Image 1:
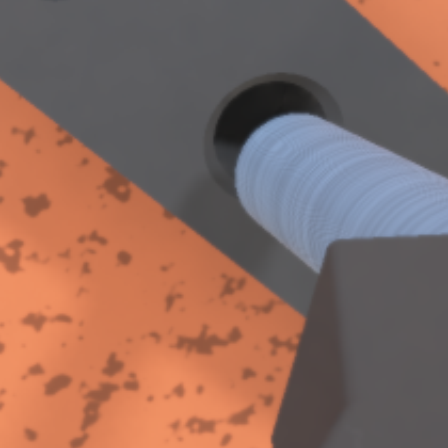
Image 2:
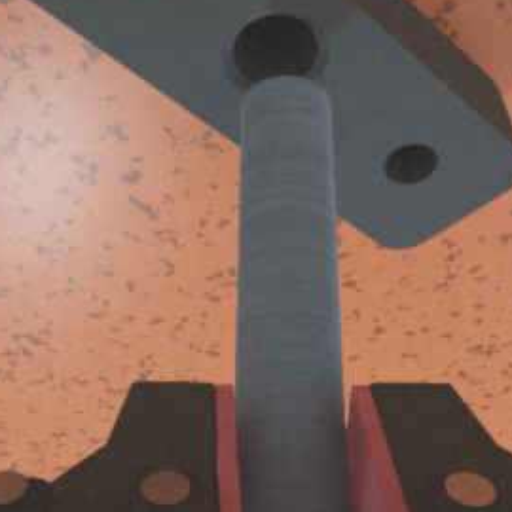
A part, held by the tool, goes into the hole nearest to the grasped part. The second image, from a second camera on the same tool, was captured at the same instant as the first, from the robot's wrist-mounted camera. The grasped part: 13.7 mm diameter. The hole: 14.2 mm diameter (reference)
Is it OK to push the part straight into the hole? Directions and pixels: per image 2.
No. Swing the part's tail end 4° right and 11° towards the camera, pivoting on its leading end. Shift the part 0.7 mm left and 0.9 mm towards the camera. Then slide it straight in.

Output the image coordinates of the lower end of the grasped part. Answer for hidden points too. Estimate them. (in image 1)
[295, 174]

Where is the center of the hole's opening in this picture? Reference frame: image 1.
[274, 140]

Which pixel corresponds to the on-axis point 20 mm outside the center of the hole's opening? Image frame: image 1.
[324, 212]

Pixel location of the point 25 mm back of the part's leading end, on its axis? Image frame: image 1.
[387, 233]

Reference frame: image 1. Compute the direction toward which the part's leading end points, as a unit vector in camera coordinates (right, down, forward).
[-0.11, -0.18, 0.98]

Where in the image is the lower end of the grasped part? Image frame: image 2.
[285, 106]

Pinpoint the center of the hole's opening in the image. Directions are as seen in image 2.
[275, 57]

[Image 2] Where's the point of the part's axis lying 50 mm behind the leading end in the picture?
[289, 416]

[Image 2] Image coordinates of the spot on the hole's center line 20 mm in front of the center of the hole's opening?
[284, 137]

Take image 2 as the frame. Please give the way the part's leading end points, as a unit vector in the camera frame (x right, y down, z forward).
[0.05, -0.86, 0.51]

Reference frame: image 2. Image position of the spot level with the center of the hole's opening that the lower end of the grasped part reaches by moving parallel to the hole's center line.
[280, 61]

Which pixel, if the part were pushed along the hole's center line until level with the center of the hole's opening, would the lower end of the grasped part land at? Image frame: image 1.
[267, 134]

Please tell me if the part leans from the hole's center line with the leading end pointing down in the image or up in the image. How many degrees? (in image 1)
down, 11°

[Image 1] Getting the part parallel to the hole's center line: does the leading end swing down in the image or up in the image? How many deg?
up, 11°

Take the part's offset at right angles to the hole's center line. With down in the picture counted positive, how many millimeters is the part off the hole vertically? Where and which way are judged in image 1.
-0.8 mm

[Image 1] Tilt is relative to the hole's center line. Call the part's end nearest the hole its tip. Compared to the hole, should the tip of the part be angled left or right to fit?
Right.

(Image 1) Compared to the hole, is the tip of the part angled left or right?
Left.
